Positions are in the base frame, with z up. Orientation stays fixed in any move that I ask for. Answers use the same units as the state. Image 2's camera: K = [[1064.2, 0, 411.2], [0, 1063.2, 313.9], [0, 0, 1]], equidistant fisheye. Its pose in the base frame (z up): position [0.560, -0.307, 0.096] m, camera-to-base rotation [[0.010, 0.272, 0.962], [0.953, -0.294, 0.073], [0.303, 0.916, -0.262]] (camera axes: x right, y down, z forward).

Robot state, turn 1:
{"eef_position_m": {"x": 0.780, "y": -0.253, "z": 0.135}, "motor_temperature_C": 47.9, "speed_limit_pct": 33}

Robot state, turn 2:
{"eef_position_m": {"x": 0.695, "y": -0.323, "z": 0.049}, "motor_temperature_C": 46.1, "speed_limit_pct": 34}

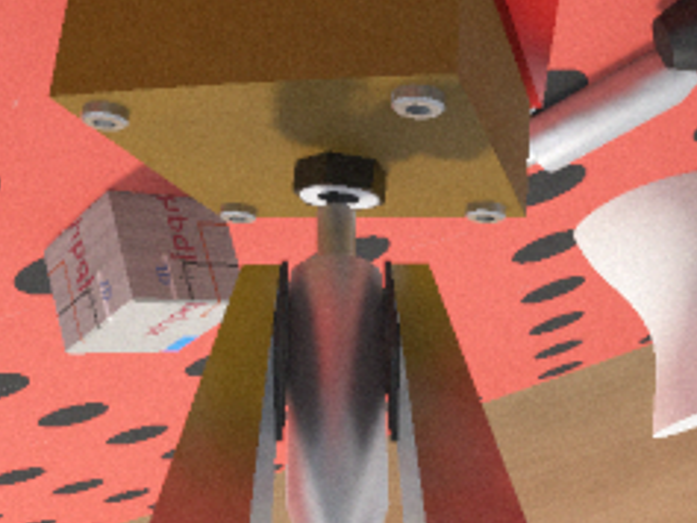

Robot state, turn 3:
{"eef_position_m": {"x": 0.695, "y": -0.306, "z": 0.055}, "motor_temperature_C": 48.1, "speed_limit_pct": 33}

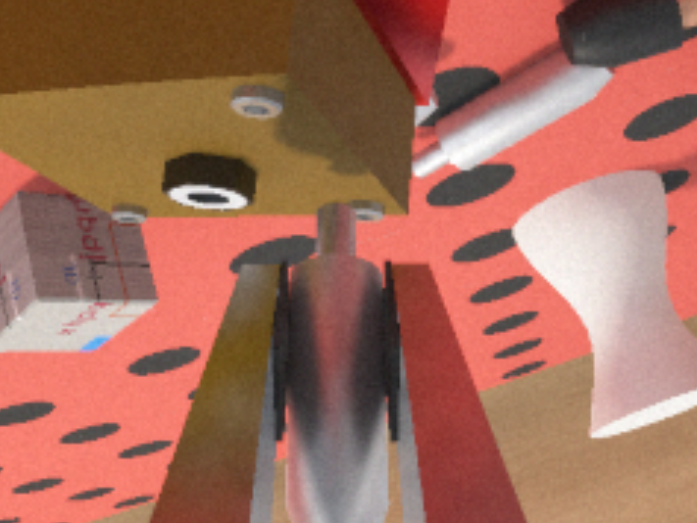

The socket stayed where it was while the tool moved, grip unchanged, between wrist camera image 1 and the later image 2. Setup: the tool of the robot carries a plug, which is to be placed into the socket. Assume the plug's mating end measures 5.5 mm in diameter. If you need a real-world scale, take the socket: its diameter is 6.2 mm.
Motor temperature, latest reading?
48.1 C
